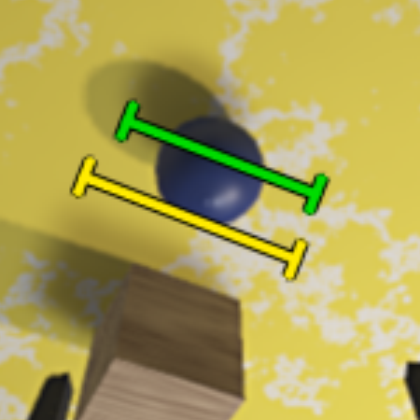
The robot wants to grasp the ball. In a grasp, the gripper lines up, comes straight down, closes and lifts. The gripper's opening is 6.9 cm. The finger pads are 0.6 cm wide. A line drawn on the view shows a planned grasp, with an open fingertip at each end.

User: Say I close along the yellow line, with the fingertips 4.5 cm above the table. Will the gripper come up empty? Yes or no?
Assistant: Yes
